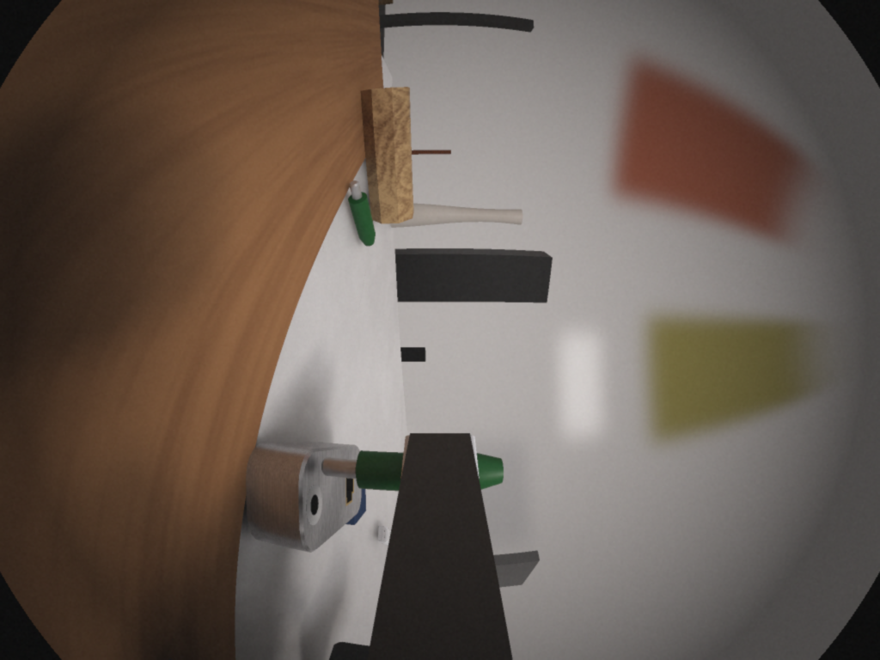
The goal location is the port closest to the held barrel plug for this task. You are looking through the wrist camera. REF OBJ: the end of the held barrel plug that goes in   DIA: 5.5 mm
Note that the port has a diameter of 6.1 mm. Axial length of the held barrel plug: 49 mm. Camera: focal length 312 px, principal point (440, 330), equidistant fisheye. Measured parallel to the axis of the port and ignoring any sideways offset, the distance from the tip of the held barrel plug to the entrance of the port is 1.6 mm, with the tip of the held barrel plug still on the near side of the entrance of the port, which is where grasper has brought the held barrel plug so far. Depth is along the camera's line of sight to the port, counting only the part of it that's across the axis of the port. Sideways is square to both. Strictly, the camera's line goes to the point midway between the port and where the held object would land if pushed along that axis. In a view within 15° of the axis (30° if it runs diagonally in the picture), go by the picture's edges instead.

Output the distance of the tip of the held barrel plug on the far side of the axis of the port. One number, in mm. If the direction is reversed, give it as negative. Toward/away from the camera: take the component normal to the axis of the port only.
1
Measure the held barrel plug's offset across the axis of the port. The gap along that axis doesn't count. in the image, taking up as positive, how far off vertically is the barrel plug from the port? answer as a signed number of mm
+12 mm
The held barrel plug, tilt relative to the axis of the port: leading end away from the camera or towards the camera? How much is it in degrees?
0°
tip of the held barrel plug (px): (323, 466)
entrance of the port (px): (314, 504)
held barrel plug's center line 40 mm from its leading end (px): (466, 472)
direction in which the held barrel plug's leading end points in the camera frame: [-1.00, 0.00, 0.00]
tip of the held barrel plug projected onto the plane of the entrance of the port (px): (318, 465)
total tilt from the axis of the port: 0°
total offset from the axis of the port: 12 mm
